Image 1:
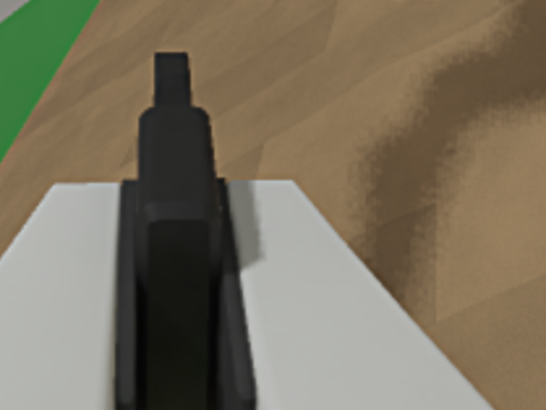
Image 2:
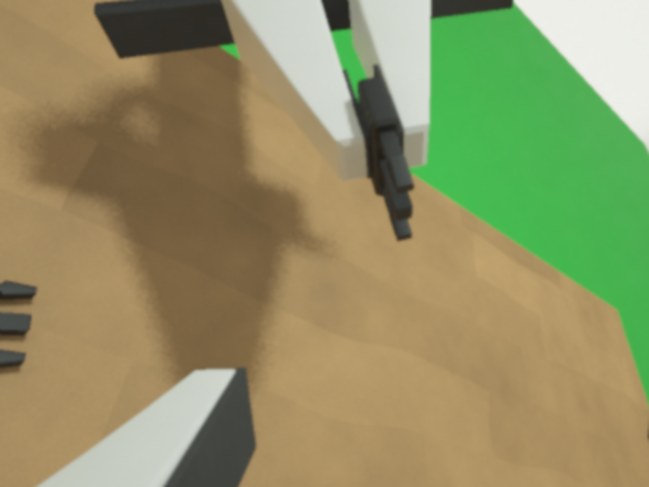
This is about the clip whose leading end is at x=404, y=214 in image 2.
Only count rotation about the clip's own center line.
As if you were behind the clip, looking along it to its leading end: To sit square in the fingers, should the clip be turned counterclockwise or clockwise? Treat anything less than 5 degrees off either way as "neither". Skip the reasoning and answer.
neither
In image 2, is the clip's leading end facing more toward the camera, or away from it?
Toward
